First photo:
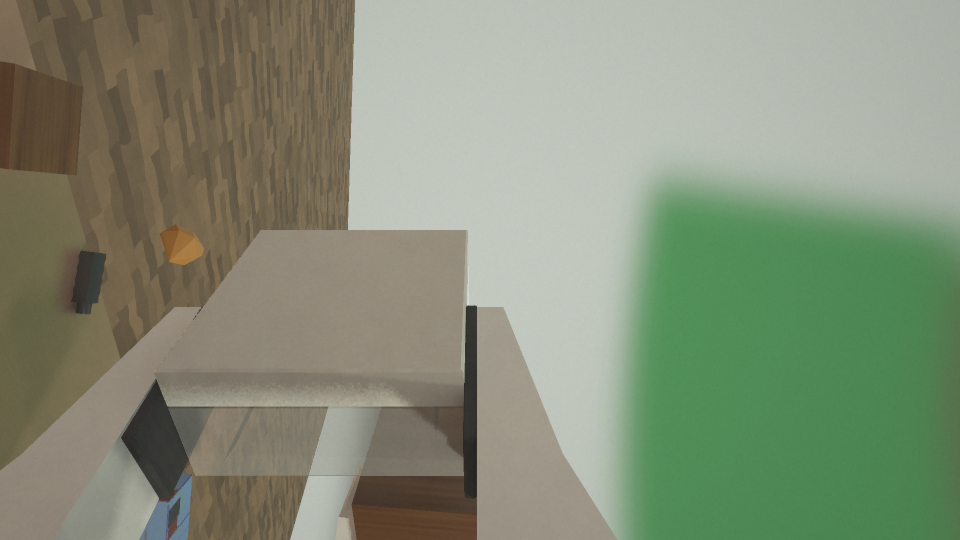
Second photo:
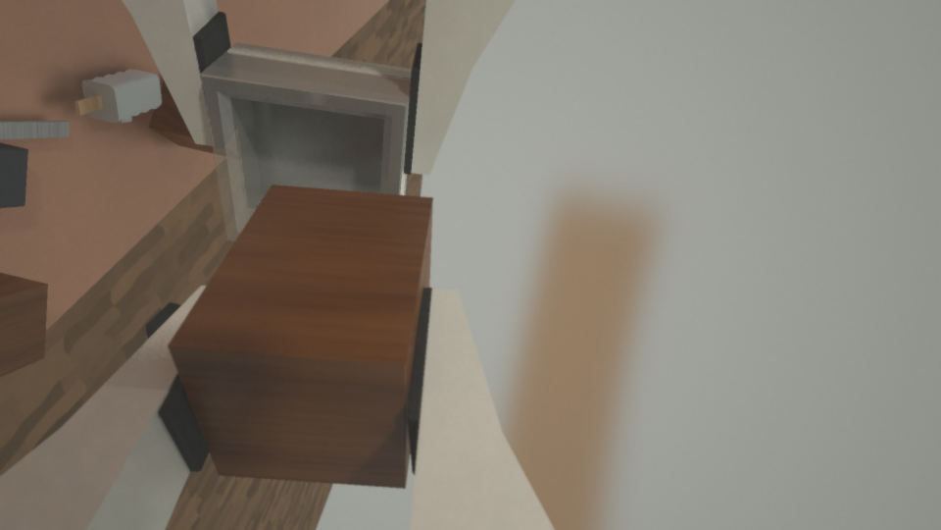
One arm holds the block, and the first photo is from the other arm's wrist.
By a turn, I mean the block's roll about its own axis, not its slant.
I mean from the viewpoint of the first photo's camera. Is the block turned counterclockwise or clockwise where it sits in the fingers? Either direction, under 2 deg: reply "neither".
Counterclockwise
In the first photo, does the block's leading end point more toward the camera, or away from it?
Toward
